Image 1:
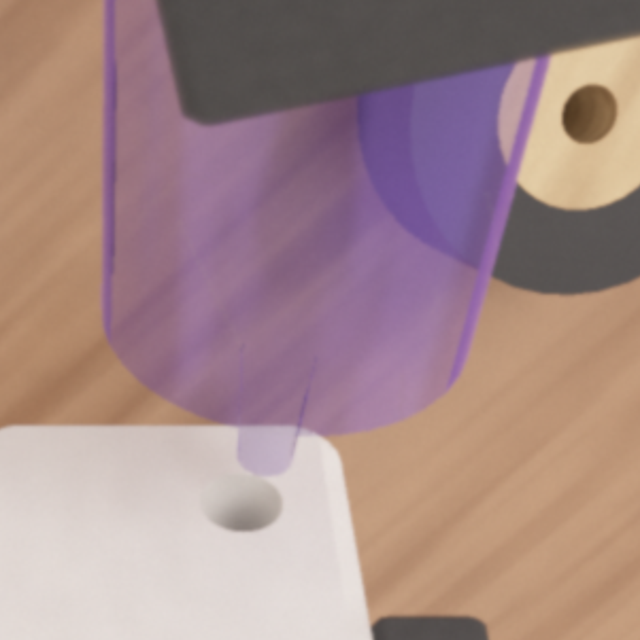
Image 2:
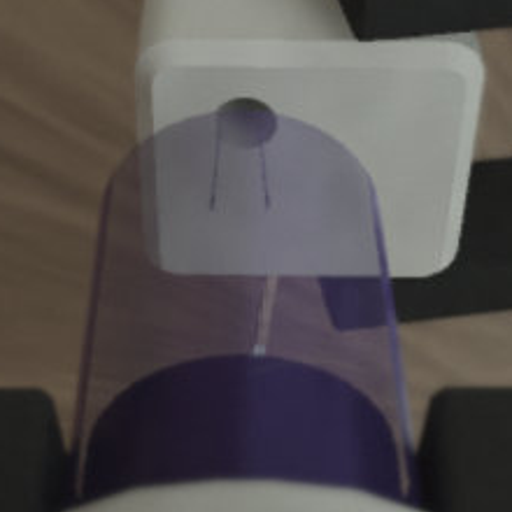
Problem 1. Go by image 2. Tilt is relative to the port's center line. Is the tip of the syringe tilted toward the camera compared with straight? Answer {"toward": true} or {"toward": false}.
{"toward": false}
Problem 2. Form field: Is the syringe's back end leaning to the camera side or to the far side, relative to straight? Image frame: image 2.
The back end leans 2° to the camera side.
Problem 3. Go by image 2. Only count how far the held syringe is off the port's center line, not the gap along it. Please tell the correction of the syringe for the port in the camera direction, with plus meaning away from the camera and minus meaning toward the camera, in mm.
+1 mm
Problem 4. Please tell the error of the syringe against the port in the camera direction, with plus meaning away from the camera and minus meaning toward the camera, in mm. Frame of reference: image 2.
-1 mm
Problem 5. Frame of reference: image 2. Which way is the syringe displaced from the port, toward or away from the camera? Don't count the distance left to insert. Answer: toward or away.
toward
